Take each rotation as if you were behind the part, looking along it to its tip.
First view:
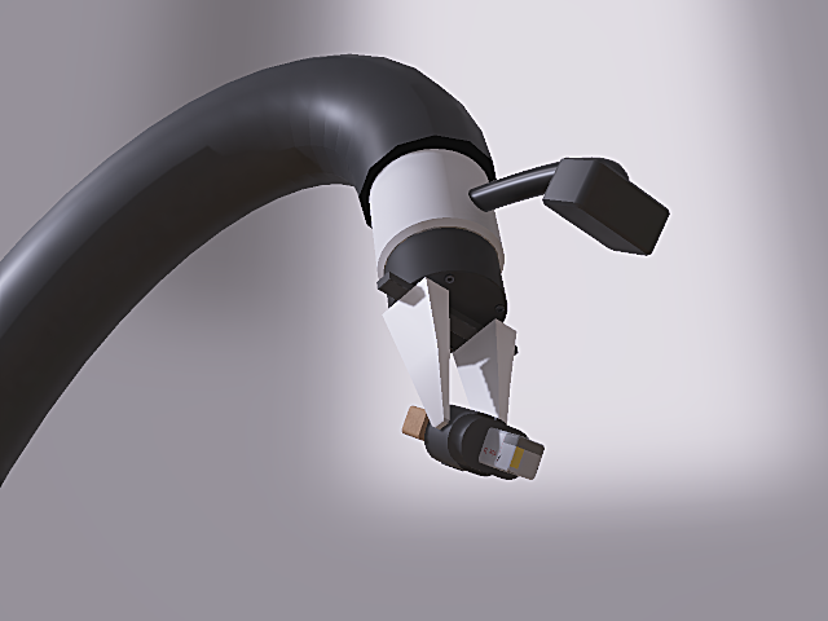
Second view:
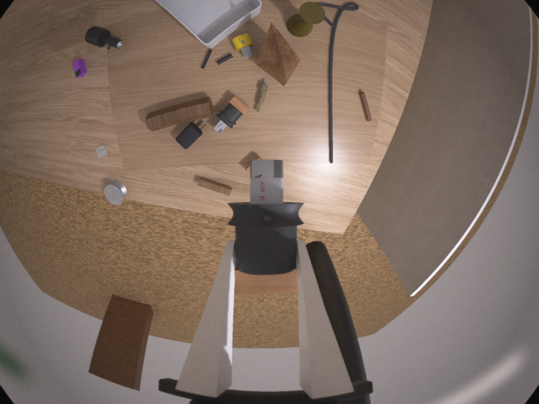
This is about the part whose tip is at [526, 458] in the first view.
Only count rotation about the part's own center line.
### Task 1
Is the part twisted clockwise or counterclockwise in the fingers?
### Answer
Clockwise
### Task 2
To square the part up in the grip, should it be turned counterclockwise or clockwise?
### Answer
Counterclockwise
